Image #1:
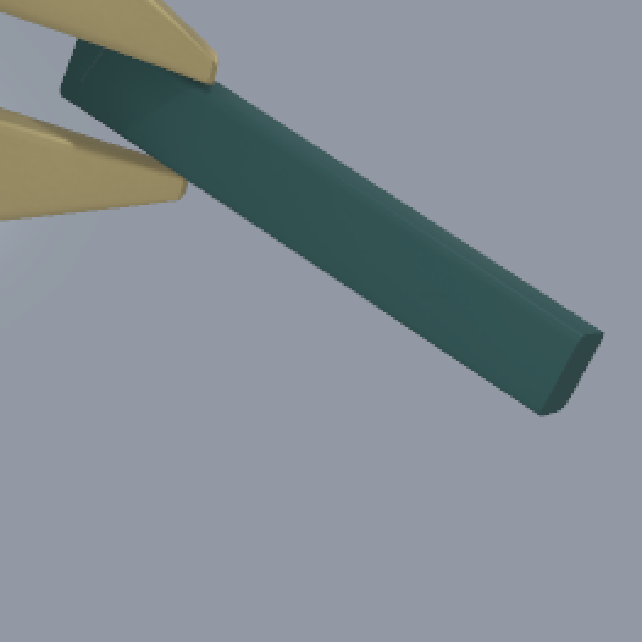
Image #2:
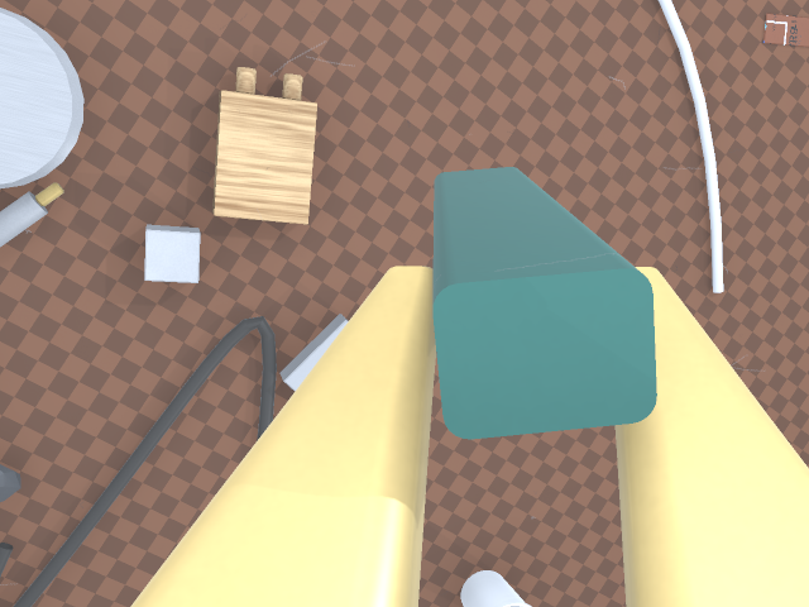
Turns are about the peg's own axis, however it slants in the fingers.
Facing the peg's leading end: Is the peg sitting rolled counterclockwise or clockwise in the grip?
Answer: Clockwise
